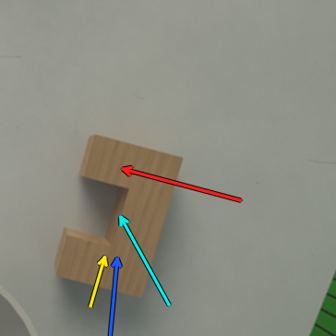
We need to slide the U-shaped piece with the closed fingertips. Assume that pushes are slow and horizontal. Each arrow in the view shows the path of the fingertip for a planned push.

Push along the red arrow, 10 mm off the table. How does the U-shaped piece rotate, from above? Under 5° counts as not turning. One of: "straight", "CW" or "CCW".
CCW

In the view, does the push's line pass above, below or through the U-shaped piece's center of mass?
Above it

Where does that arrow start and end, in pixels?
From [240, 200] to [123, 169]
